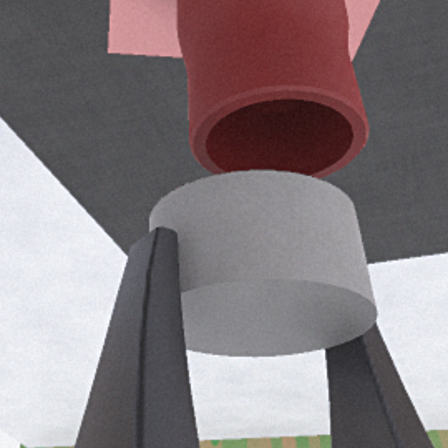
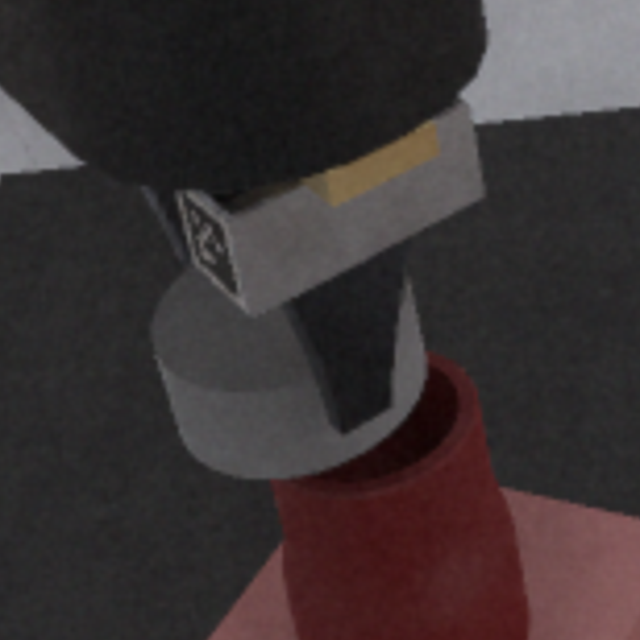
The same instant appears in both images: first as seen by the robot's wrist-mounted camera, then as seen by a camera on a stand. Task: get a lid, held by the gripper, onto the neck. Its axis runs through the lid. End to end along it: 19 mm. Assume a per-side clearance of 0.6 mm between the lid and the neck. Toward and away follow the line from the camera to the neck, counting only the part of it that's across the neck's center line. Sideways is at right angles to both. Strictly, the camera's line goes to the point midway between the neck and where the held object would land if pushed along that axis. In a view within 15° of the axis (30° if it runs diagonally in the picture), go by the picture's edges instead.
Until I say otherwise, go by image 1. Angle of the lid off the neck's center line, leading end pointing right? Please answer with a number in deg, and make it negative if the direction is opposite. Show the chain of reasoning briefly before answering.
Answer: Leading end at (251, 220)
10 mm back along its center line: (256, 273)
If it were straight, that would be at (256, 272)
The difference has a component of 0.3 px left
At about 5.41 px/mm, that's 0.3 / 5.41 = 0.1 mm
Its tail end leans asin(0.1 / 10) = 1° that way, so its leading end points right
Answer: 1

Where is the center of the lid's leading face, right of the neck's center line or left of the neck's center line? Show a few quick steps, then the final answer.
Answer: Leading end at (251, 220), neck at (278, 143)
Gap along the axis ≈ 12.6 mm
Pushed straight on, it lands at (245, 163)
Its miss has a component of 35.7 px left
Scale that way ≈ 4.86 px/mm
Offset = 35.7 / 4.86 = 7.3 mm
Answer: left

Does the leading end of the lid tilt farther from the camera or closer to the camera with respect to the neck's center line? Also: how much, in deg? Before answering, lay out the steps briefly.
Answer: If it were straight, the lid would be seen about 64° from end-on
It's seen about 65° from end-on
Its tail end leans 65 - 64 = 1° farther from the camera, so its leading end points closer to the camera
Answer: 1° closer

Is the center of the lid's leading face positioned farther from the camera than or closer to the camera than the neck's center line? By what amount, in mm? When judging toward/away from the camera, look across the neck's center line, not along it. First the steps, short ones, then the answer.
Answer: Image 1: leading end at (251, 220), neck at (278, 143)
Image 2: leading end at (303, 388), neck at (371, 417)
Let g be the gap along the axis, d the offset away from image 1's camera, and s the offset to the right in image 1
s ≈ -7.3 mm
In image 1 it looks 14.1 mm out along the axis: 0.85 g + 0.53 d + 0.02 s = 14.1
In image 2 it looks 7.4 mm out along the axis: 0.75 g - 0.6 d - 0.26 s = 7.4
Solving: g = 12.6 mm, d = 6.6 mm
Answer: 6.6 mm farther

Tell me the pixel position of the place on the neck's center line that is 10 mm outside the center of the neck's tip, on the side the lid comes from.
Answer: (285, 188)

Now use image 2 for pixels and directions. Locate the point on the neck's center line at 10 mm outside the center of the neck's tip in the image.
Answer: (361, 372)

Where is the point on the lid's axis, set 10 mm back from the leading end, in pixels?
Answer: (291, 342)

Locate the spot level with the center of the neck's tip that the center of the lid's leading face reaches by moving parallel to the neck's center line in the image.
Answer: (317, 445)

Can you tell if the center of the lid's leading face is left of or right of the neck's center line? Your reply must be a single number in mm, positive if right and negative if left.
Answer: -9.5

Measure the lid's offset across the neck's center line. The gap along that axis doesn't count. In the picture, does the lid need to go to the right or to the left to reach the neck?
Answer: It needs to go to the right.
